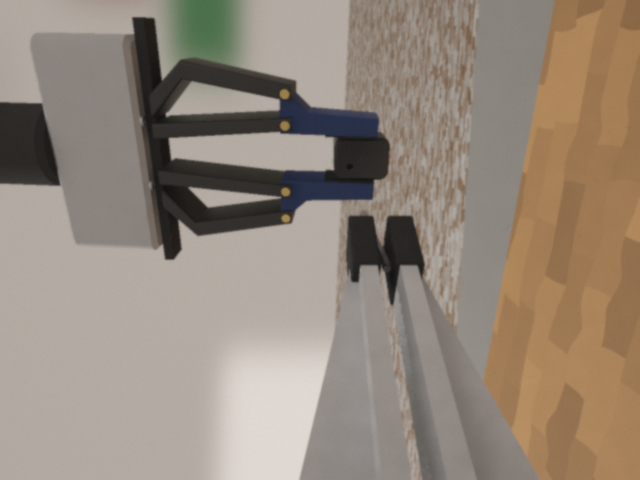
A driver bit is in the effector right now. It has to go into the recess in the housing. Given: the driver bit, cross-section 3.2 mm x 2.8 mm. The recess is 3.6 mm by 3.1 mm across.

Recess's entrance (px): (350, 166)
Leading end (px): (363, 213)
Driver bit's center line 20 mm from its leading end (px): (376, 243)
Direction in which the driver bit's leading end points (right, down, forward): [-0.13, -0.54, 0.83]
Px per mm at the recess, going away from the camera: 1.9
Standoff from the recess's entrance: 69.6 mm
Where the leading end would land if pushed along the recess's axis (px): (349, 163)
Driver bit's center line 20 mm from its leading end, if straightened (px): (369, 235)
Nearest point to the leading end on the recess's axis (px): (363, 218)
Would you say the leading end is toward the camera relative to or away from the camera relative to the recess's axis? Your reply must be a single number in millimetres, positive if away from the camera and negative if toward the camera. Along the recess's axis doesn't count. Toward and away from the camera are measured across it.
-1.9
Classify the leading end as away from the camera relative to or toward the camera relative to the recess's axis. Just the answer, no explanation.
Toward
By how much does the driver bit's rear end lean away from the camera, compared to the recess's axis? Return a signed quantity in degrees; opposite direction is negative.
11
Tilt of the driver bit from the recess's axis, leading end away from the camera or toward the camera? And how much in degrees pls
11° toward
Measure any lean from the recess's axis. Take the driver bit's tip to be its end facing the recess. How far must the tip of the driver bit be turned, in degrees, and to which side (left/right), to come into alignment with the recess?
5 degrees, right
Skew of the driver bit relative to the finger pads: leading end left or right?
Left
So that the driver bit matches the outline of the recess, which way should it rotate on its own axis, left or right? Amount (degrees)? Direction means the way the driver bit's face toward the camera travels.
Unclear from this view: somewhere between 3° right and 43° right. I'd look again from closer, or from another side.
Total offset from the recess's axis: 1.9 mm
